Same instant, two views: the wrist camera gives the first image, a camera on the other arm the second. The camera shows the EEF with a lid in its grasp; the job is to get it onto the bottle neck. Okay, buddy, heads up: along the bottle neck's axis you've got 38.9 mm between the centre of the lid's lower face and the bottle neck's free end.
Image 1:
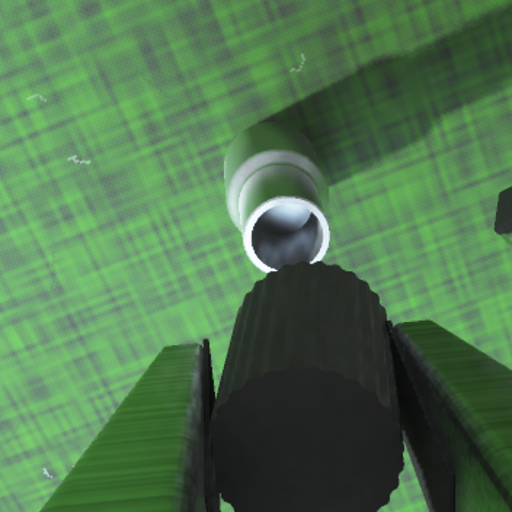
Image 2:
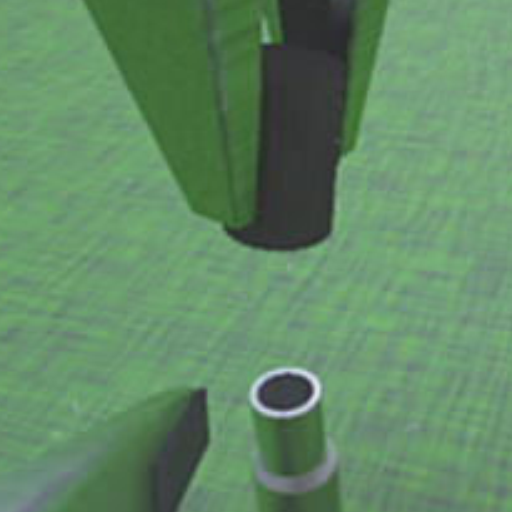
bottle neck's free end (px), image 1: (287, 237)
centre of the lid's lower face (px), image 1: (311, 332)
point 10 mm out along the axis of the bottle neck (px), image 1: (293, 262)
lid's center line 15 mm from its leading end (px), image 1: (308, 392)
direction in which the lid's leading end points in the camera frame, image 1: [0.08, -0.34, 0.94]
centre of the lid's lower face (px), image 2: (277, 224)
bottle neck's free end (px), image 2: (285, 391)
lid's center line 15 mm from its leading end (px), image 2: (280, 139)
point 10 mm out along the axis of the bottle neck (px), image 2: (280, 352)
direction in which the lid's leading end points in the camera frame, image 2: [-0.09, 0.82, 0.56]
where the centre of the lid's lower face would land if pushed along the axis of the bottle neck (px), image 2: (298, 396)
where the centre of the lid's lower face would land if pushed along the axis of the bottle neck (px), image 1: (284, 219)
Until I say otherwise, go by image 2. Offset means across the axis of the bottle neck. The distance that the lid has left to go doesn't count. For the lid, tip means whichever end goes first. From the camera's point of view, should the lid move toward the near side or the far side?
Toward the far side.
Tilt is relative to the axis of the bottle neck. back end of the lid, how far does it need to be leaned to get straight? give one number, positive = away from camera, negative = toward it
-3°
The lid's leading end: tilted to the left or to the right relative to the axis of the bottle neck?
left
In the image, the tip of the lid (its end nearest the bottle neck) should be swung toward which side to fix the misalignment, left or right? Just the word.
right
